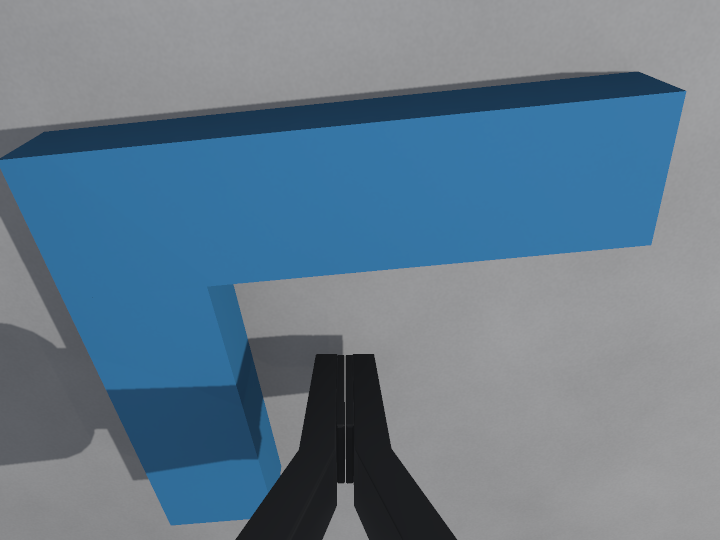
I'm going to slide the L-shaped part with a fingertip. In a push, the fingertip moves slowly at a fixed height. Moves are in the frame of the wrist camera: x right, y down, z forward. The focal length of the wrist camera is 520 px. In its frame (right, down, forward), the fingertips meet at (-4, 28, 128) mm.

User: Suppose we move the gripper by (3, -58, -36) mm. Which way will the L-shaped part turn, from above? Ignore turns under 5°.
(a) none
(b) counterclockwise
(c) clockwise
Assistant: b

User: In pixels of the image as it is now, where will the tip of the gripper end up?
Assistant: (354, 99)

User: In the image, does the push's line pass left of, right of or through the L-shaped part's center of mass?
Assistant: Right of it

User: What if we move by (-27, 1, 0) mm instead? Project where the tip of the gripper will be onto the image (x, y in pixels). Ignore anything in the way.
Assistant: (237, 385)

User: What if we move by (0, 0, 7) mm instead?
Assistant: (345, 376)
